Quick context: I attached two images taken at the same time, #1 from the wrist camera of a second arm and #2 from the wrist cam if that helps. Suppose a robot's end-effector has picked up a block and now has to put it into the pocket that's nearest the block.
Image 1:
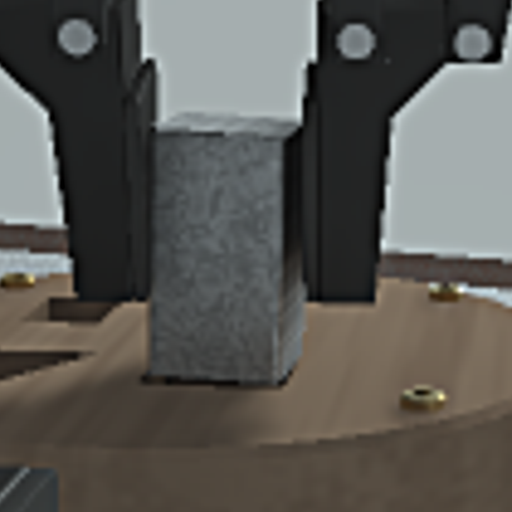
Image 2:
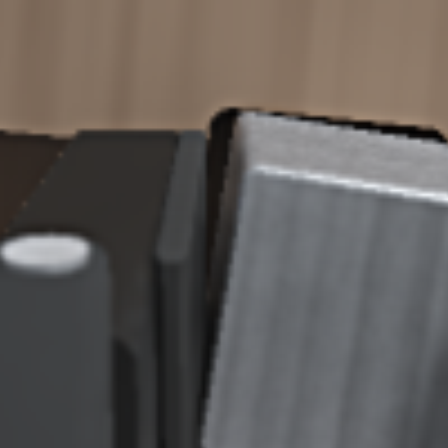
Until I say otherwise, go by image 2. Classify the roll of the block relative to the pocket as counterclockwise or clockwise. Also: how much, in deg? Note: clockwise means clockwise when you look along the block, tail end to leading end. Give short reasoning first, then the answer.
Across its leading end, its midline runs from [218, 220] to [438, 255]
Matched to the pocket, that would run from [217, 227] to [439, 248]
So it's rolled about 4° clockwise
So: 4 degrees clockwise
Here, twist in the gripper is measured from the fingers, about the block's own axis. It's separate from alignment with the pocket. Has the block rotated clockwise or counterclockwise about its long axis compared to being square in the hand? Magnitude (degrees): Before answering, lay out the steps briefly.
Across its leading end, its midline runs from [218, 220] to [438, 255]
Square in the fingers, that would run from [216, 238] to [440, 236]
So it's rolled about 9° clockwise
So: 9 degrees clockwise
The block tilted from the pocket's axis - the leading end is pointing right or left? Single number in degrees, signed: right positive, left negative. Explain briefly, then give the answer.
Leading end at [328, 237]
30 mm back along its center line: [360, 316]
If it were straight, that would be at [345, 310]
The difference has a component of 14.9 px right
At about 14.87 px/mm, that's 14.9 / 14.87 = 1.0 mm
Its tail end leans asin(1.0 / 30) = 2° that way, so its leading end points left
So: -2
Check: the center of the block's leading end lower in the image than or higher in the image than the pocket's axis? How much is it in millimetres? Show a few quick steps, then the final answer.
Leading end at [328, 237], pocket at [319, 238]
Gap along the axis ≈ 0.6 mm
Pushed straight in, it lands at [328, 236]
Its miss has a component of 1.8 px up in the image
Scale that way ≈ 11.54 px/mm
Offset = 1.8 / 11.54 = 0.2 mm
So: 0.2 mm higher
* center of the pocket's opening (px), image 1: [222, 367]
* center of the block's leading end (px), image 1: [227, 363]
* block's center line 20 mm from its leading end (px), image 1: [230, 229]
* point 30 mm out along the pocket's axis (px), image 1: [219, 163]
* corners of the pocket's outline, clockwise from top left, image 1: [165, 348], [301, 352], [283, 388], [135, 384]
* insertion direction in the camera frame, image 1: [-0.02, 0.97, 0.26]
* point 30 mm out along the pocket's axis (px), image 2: [333, 310]
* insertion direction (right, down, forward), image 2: [0.00, -0.04, 1.00]
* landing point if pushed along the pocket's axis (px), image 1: [227, 367]
